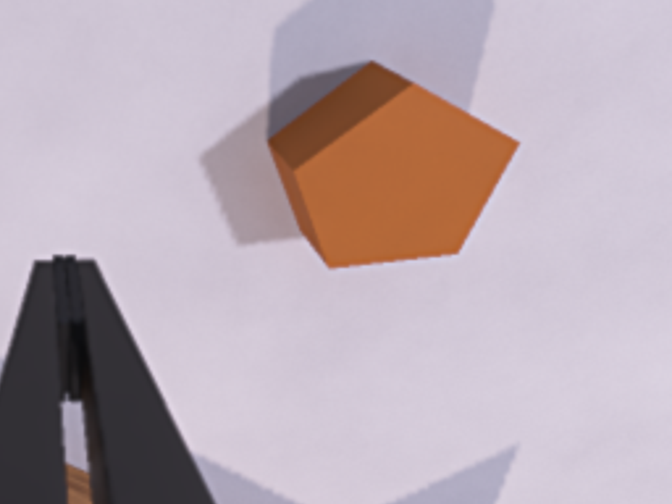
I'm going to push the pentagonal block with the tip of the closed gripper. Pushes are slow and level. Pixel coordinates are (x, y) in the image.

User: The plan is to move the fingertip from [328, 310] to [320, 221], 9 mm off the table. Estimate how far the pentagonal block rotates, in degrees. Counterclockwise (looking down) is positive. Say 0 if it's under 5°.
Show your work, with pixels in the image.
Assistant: In the image, it goes mostly up.
The center of mass is at [381, 171].
The push's line passes left of the center of mass.
Pushing up, left of the center of mass, turns it clockwise.
Answer: -24
